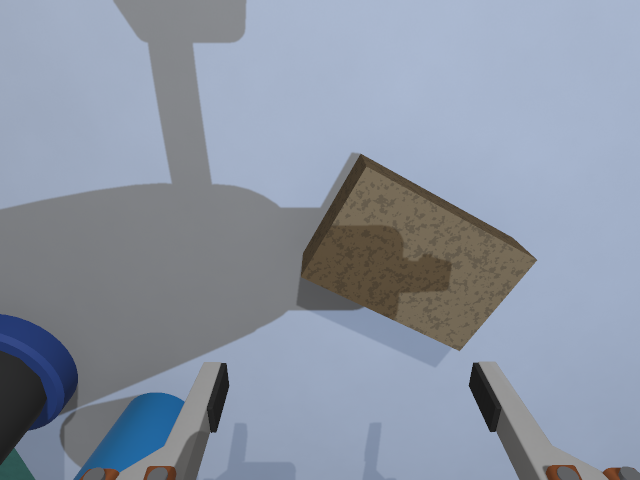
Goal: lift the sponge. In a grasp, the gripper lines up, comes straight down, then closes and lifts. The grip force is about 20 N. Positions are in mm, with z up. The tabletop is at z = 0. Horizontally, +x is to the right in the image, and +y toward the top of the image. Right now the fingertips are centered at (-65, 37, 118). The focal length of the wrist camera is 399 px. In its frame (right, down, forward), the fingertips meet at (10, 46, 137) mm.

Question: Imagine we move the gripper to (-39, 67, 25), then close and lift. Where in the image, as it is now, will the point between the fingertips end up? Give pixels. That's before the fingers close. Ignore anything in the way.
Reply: (388, 204)

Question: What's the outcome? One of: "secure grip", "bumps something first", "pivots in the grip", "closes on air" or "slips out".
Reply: slips out

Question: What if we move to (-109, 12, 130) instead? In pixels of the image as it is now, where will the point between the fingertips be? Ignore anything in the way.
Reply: (221, 456)

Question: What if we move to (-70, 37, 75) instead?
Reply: (329, 305)

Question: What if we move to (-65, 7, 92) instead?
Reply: (343, 387)

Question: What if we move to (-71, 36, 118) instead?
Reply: (331, 376)

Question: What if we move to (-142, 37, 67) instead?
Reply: (172, 295)

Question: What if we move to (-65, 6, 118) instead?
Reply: (346, 438)

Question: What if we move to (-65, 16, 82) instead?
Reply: (342, 353)

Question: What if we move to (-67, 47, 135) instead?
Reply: (348, 390)
